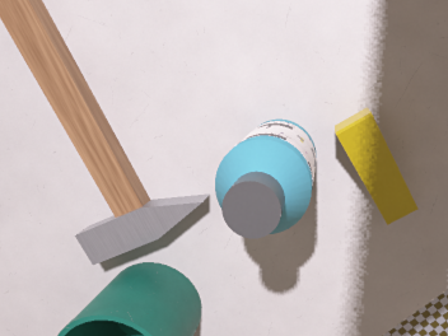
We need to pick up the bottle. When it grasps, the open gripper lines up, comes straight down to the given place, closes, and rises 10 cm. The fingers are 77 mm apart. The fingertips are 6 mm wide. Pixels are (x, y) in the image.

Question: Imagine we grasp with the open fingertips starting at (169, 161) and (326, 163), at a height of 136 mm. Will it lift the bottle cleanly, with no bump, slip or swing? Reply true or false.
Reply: false
